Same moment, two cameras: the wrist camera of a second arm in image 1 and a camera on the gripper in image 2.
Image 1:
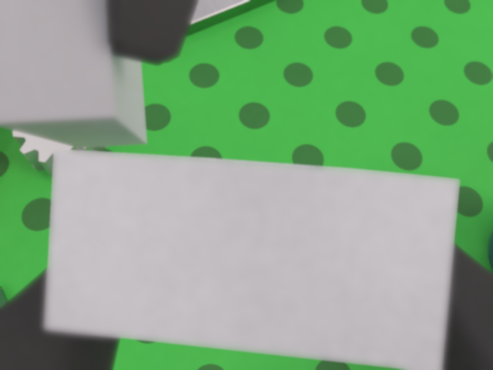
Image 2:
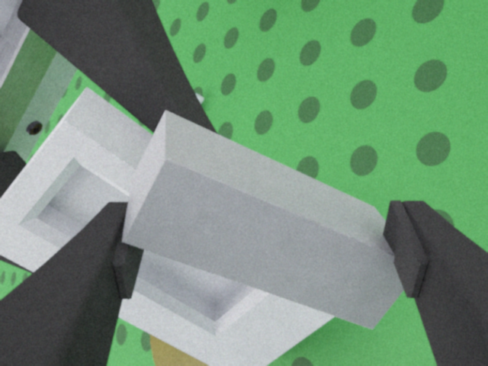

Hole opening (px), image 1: (254, 162)
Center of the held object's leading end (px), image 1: (91, 137)
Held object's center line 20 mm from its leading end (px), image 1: (82, 13)
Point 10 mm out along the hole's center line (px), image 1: (259, 94)
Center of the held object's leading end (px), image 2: (259, 193)
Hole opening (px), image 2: (154, 259)
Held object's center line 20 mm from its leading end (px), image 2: (283, 255)
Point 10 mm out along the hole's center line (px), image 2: (148, 294)
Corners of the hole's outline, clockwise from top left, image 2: (77, 170), (262, 290), (215, 328), (32, 223)
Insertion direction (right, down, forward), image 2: [-0.04, -0.53, 0.85]
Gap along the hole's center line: 2.1 mm
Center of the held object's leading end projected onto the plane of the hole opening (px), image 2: (259, 187)
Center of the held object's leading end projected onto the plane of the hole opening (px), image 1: (90, 150)
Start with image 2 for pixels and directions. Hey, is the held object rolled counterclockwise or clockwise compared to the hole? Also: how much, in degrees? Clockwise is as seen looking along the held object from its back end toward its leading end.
Counterclockwise, 13°
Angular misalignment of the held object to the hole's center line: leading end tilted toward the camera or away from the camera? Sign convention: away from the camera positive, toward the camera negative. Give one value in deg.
+6
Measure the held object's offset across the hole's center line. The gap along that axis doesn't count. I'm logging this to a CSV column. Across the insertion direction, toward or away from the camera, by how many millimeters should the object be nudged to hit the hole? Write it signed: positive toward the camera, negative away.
-19.1
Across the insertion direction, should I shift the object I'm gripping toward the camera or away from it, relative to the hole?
I should shift it away from the camera.
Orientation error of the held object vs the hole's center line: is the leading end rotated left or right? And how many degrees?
Left, 6°
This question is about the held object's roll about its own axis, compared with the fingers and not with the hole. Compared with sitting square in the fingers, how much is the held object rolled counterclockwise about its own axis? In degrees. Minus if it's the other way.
-29
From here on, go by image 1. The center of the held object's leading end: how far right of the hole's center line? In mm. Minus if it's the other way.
-25.2
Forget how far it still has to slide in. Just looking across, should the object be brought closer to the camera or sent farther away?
closer
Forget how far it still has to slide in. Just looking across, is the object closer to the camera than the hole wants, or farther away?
farther away
